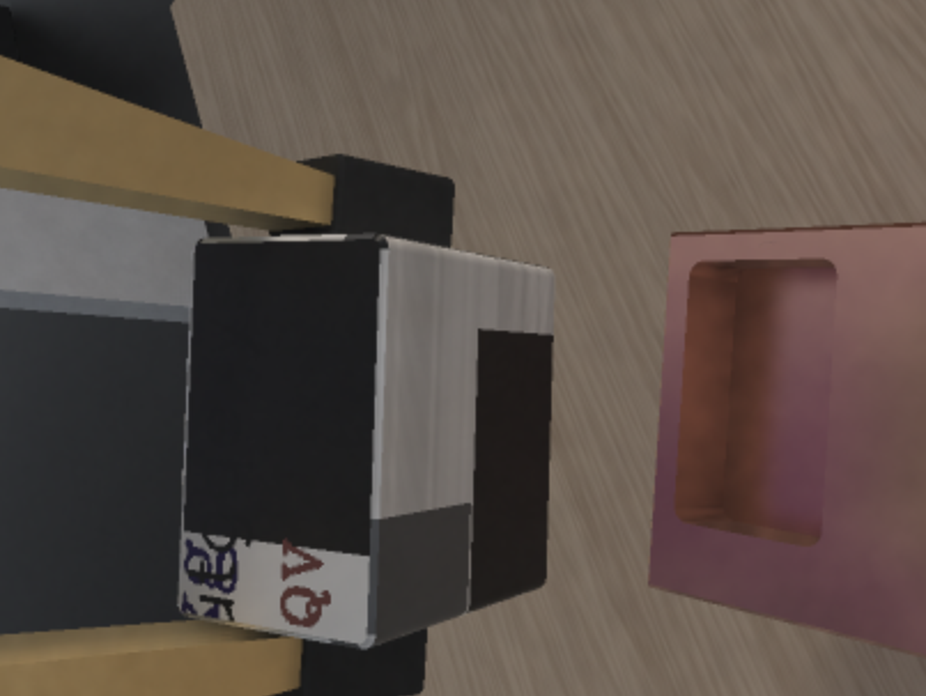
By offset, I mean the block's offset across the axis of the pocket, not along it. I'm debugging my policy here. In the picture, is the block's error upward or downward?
Downward
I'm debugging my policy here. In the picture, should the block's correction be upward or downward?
Upward
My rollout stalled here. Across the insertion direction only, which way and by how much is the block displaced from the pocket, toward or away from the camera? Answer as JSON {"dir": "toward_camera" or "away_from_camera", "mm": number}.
{"dir": "away_from_camera", "mm": 4.8}
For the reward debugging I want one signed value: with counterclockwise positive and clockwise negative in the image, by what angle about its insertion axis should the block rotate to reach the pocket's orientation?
-2°
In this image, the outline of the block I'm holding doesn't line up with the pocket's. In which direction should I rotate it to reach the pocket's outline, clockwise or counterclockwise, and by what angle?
Clockwise, 2°.
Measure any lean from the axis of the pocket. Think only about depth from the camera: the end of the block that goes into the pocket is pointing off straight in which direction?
Away from the camera
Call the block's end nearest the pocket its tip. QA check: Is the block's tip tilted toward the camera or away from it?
The tip is tilted 21° away from the camera.
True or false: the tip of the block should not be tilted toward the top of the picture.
True
